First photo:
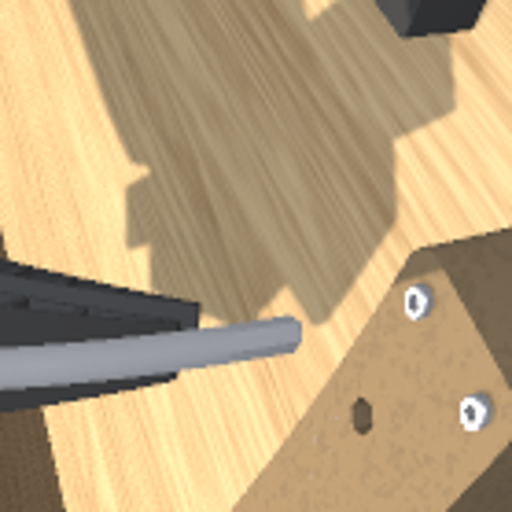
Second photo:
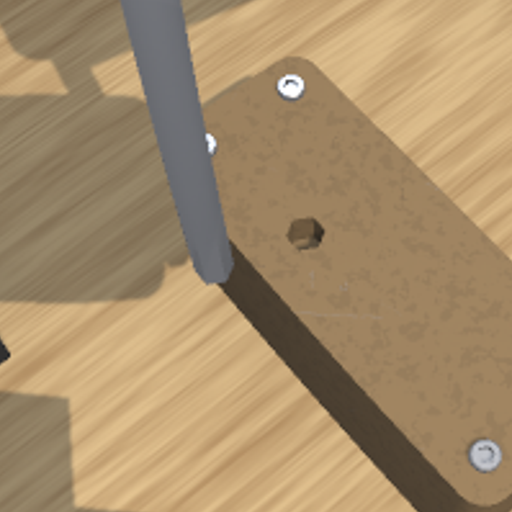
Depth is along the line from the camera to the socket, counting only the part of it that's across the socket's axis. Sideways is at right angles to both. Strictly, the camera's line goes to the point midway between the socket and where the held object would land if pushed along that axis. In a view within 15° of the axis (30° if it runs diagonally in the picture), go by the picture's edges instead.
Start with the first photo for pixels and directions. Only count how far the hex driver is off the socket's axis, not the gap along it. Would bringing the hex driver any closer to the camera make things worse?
No
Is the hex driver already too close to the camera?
No
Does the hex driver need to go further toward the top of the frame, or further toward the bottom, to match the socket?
Further toward the bottom
